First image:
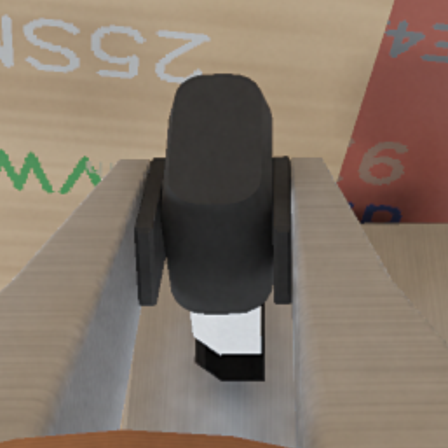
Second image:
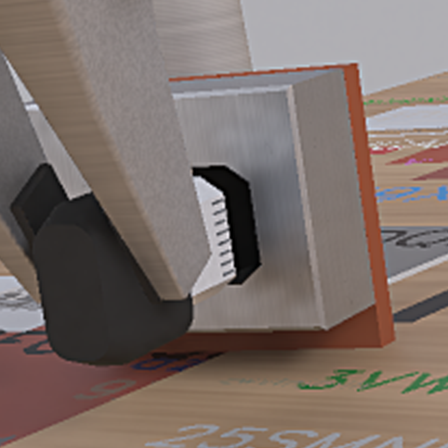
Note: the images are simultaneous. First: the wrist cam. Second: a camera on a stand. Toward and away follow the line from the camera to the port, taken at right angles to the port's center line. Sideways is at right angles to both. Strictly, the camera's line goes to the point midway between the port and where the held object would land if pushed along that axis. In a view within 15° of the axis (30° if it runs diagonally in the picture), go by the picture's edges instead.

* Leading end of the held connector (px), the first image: (228,295)
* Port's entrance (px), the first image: (230,320)
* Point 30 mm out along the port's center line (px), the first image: (222,207)
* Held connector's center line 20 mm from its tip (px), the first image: (222,217)
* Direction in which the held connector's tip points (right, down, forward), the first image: [0.00, 0.68, 0.73]
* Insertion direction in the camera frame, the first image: [0.00, 0.68, 0.73]
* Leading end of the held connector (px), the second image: (204,235)
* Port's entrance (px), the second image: (227,225)
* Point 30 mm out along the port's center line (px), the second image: (126,268)
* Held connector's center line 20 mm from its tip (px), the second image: (135,265)
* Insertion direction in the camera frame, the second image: [0.41, -0.19, 0.89]
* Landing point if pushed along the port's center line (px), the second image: (228,225)
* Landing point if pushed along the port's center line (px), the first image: (230,320)
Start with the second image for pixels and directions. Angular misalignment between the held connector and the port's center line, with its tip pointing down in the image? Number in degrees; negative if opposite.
0
